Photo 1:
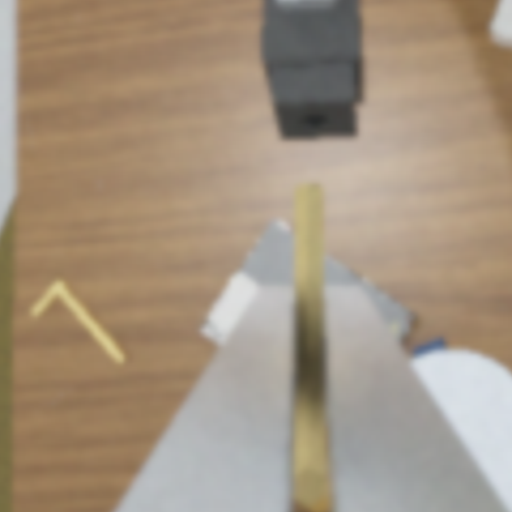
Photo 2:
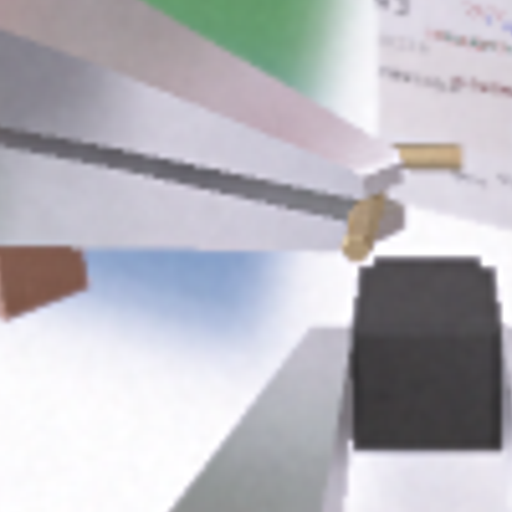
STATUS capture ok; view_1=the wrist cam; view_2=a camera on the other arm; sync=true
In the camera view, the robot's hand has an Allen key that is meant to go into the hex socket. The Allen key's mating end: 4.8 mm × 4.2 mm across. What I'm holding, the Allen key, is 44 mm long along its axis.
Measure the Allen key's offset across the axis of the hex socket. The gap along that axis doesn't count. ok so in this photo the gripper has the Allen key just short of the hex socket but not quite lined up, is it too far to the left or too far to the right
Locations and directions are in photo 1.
too far to the left

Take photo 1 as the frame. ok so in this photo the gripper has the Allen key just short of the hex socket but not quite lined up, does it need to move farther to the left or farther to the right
farther to the right

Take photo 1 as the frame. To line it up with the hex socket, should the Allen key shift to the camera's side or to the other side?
the other side

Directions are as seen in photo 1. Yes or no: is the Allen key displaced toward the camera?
Yes

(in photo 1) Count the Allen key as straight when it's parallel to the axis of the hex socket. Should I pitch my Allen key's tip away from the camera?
Yes.

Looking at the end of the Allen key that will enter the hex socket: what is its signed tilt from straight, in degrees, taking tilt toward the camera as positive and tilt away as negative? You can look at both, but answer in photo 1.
3°
